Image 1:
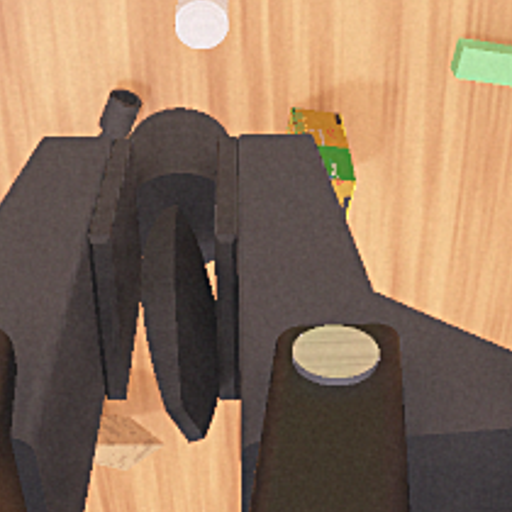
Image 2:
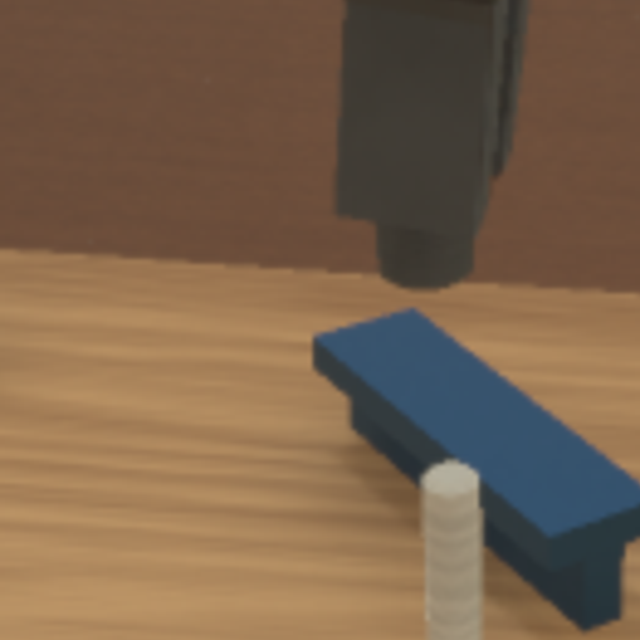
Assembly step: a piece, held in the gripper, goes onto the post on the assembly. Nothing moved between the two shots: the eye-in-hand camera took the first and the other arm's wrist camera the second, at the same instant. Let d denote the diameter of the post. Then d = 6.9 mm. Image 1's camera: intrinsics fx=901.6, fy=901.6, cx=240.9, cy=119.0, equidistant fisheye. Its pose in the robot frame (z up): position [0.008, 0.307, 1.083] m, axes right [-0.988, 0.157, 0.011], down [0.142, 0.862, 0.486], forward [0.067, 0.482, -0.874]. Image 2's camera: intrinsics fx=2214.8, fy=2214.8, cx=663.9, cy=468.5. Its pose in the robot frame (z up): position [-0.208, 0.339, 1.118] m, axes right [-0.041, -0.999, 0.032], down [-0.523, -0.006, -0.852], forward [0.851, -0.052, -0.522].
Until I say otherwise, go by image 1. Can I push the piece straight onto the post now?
No. Tilt the piece's back end 3 degrees left, pivoting on its leading end. Move the piece 0.1 cm right and 0.3 cm toward the camera. Then guide it straight on.
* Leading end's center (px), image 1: [179, 152]
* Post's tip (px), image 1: [201, 28]
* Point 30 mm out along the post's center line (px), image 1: [192, 149]
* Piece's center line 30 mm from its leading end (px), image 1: [183, 363]
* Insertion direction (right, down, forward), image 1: [-0.01, -0.49, 0.87]
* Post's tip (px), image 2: [450, 472]
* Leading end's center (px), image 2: [426, 268]
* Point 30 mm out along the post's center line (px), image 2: [445, 246]
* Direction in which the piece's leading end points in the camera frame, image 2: [-0.01, 0.82, 0.57]
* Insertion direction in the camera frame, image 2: [-0.03, 0.85, 0.52]
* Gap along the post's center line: 2.6 cm
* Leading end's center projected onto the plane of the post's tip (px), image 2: [431, 464]
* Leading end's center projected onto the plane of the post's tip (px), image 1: [189, 46]
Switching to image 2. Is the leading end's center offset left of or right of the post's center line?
Left
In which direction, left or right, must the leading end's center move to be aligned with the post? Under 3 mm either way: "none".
none
